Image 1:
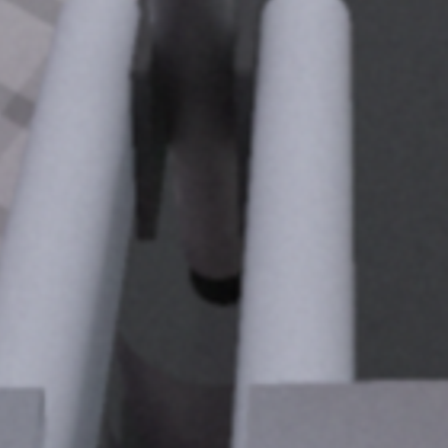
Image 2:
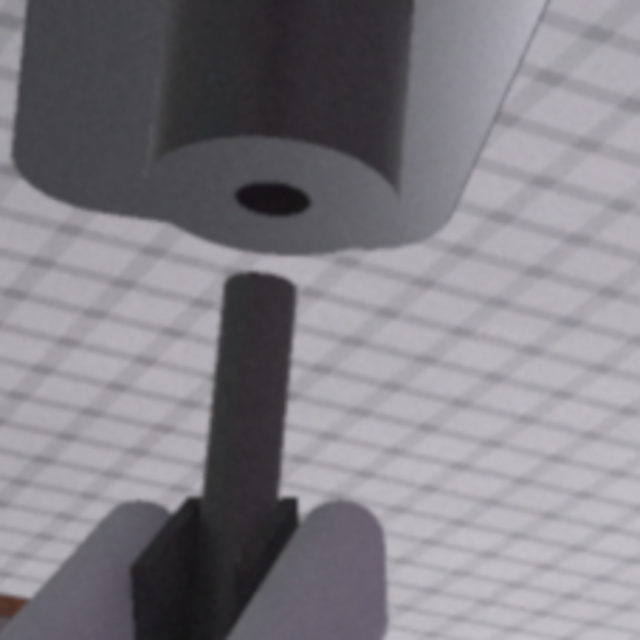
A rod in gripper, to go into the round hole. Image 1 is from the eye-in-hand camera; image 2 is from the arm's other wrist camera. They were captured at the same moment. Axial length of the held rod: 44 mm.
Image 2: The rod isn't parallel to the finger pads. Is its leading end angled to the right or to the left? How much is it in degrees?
0 deg

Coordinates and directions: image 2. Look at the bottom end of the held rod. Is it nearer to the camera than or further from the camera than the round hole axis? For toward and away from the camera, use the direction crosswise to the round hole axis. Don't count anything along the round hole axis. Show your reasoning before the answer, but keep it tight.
Image 2: leading end at [260, 287], round hole at [272, 199]
Image 1: leading end at [219, 245], round hole at [225, 273]
Let g be the gap along the axis, d the offset away from image 2's camera, and s the offset to the right in image 2
s ≈ -0.2 mm
In image 2 it looks 6.3 mm out along the axis: 0.88 g + 0.47 d = 6.3
In image 1 it looks 2.0 mm out along the axis: 0.42 g + 0.86 d + 0.3 s = 2.0
Solving: g = 8.0 mm, d = -1.5 mm
=> Nearer
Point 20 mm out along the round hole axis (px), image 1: [211, 151]
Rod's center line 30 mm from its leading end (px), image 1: [195, 42]
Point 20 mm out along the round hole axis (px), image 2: [248, 455]
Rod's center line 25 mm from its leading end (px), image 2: [227, 626]
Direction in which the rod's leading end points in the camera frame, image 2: [0.00, -0.91, 0.42]
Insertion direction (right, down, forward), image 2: [0.00, -0.91, 0.42]
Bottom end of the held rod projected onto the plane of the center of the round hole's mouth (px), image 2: [270, 190]
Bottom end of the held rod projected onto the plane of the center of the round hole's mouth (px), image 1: [224, 289]
